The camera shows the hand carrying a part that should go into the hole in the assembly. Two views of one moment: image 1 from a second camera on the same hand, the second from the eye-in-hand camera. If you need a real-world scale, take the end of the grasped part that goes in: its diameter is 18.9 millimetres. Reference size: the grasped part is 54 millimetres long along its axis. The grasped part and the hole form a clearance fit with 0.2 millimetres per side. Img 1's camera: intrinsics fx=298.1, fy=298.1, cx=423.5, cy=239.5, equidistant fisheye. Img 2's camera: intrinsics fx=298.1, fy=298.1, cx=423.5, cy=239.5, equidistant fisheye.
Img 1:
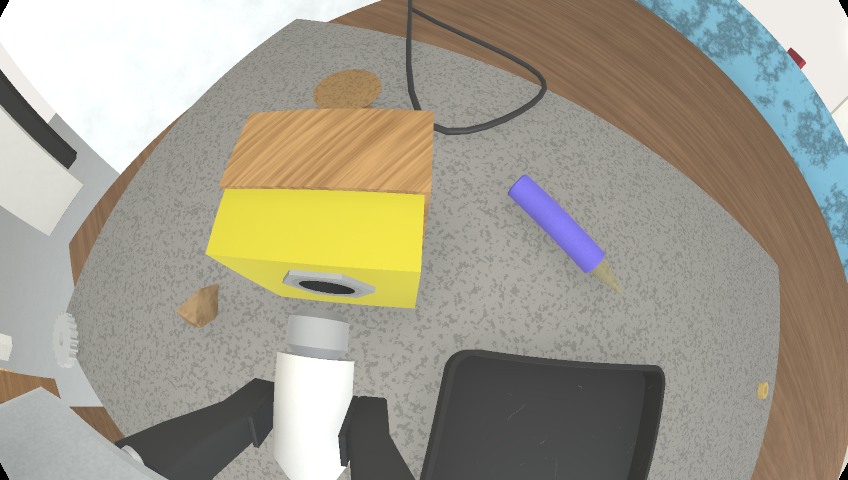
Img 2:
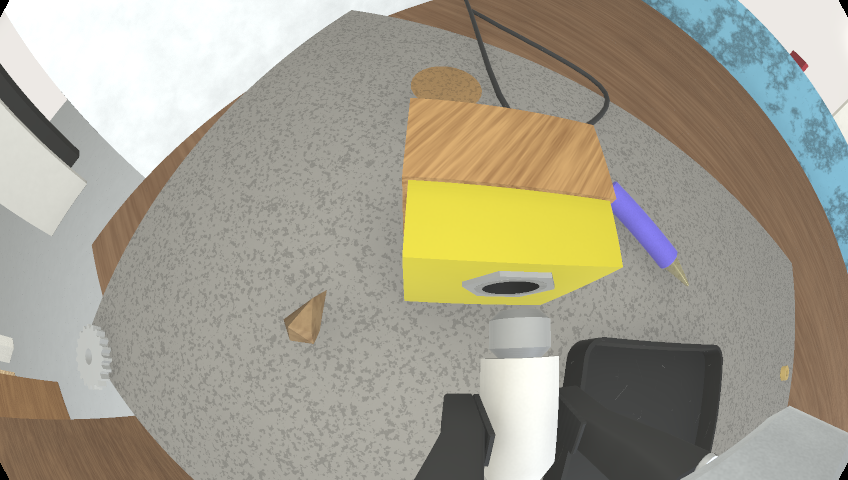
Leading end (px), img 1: (320, 311)
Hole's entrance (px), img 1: (326, 287)
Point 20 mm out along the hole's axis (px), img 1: (320, 348)
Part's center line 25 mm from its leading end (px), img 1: (313, 391)
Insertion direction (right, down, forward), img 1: [0.04, -0.93, 0.37]
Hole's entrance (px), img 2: (510, 288)
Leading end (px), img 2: (519, 311)
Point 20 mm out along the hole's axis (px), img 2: (511, 349)
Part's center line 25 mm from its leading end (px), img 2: (519, 393)
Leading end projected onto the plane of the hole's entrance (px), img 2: (518, 284)
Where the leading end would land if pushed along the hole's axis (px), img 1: (323, 284)

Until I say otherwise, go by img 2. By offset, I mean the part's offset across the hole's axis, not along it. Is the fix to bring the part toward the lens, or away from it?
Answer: Away from the lens, 5.4 mm.

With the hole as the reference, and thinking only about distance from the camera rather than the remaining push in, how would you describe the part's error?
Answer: Closer to the camera than the target

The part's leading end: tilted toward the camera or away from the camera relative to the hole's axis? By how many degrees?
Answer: 0°
